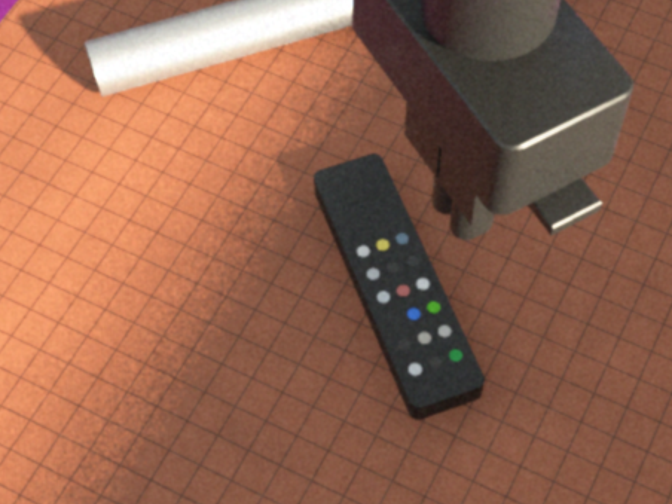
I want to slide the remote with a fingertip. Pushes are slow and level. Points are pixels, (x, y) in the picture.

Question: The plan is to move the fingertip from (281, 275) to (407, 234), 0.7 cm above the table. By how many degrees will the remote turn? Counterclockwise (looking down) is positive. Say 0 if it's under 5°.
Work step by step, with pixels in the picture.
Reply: In the picture, it goes mostly right.
The center of mass is at (395, 280).
The push's line passes above the center of mass.
Pushing right, above the center of mass, turns it clockwise.
Answer: -32
